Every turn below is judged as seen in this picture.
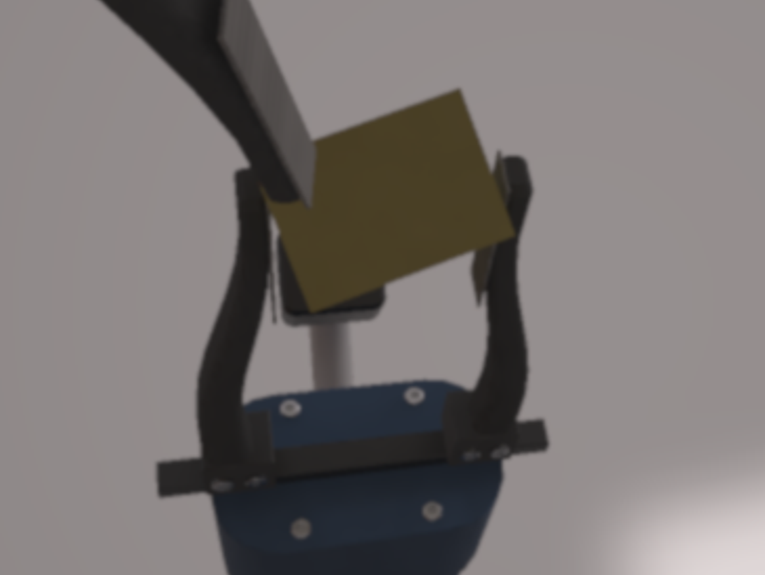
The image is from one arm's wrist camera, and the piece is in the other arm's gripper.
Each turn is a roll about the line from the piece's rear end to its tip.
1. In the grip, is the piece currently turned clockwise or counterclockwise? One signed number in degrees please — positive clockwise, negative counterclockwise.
-17
